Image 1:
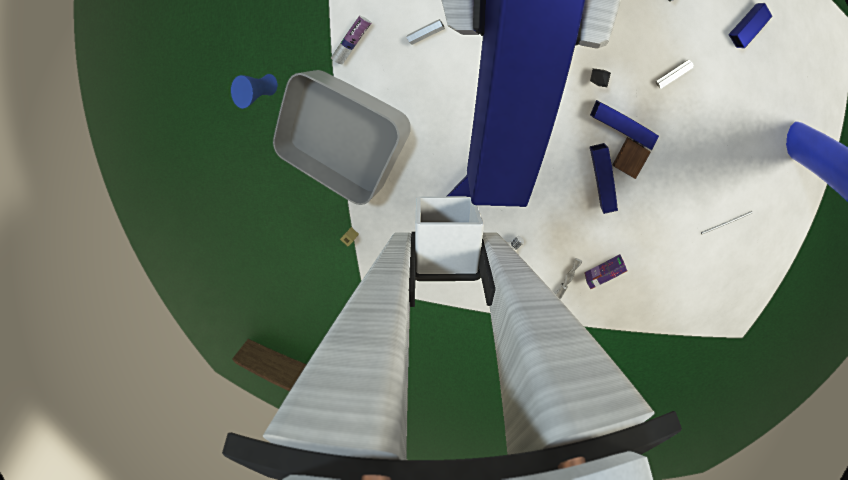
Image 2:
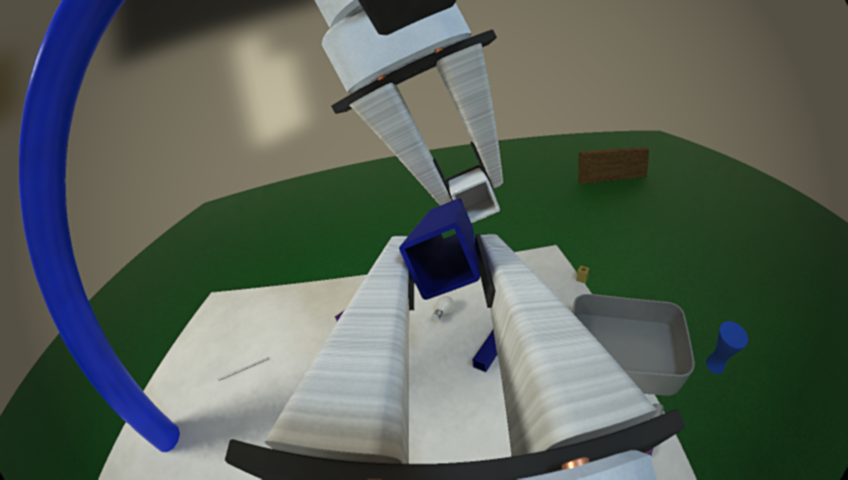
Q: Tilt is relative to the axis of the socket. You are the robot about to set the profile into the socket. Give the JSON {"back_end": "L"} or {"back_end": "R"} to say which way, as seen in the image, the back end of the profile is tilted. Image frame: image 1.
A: {"back_end": "R"}

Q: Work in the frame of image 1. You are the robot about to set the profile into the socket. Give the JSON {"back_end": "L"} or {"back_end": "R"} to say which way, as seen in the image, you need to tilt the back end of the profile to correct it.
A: {"back_end": "L"}

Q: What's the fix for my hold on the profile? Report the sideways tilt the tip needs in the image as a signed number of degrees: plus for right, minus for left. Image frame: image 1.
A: 4°

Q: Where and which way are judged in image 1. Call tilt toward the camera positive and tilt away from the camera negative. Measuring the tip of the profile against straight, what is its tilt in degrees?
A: -19°

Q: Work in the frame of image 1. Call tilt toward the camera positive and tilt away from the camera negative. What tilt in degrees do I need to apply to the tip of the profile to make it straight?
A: +19°

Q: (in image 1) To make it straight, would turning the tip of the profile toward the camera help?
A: Yes

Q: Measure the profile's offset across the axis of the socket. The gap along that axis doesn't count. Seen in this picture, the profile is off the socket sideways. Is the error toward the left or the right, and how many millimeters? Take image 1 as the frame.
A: Toward the right, 17.0 mm

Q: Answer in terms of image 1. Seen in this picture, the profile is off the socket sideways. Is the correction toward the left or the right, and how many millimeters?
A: Toward the left, 17.0 mm

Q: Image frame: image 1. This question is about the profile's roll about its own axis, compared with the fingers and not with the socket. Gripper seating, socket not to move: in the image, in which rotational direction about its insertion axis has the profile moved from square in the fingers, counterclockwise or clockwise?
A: Counterclockwise
